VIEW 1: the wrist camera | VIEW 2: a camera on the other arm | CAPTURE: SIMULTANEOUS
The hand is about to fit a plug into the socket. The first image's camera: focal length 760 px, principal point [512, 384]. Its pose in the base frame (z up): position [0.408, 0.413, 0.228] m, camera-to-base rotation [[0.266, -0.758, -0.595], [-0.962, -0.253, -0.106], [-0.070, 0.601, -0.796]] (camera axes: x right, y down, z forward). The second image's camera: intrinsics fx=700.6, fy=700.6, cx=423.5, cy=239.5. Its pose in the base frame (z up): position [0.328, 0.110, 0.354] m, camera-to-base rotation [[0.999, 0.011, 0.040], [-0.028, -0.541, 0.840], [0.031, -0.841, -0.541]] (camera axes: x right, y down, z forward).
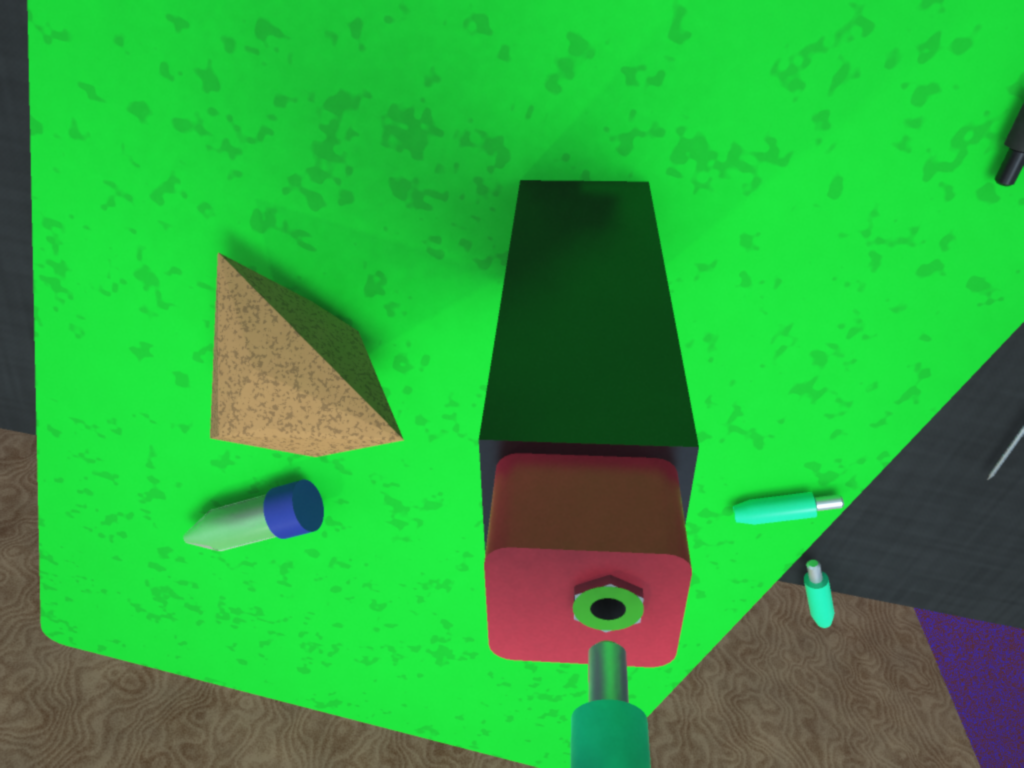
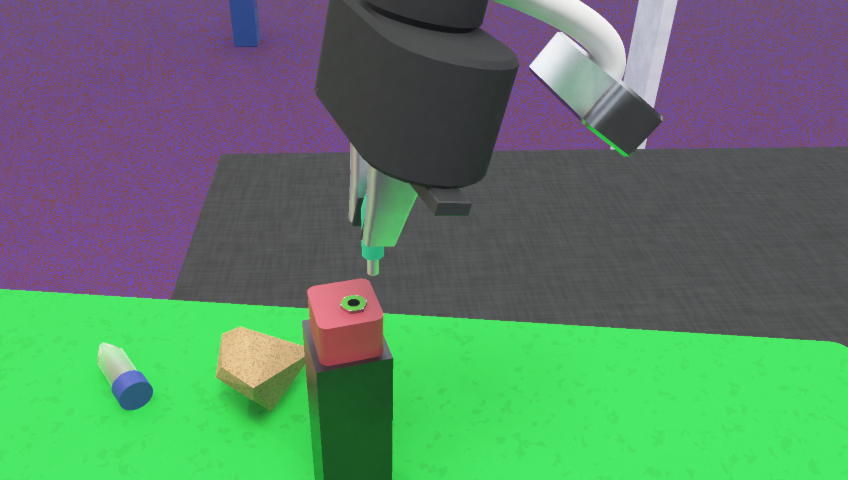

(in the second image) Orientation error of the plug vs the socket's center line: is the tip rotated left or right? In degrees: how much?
0 degrees

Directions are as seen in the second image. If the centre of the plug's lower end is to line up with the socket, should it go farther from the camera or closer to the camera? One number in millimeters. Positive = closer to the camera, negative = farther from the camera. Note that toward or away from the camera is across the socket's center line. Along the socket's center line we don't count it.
+3.4

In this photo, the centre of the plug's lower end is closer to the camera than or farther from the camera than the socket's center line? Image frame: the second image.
Farther
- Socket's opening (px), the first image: [608, 609]
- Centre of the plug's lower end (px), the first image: [607, 648]
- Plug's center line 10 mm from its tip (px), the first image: [608, 713]
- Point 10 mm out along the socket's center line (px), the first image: [610, 662]
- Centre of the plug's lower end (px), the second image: [373, 273]
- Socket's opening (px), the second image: [353, 302]
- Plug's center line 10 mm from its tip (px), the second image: [372, 255]
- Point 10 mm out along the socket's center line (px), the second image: [353, 285]
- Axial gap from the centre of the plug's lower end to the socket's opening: 14.3 mm
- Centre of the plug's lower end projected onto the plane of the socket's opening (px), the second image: [373, 297]
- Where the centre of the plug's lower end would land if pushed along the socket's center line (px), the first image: [604, 570]
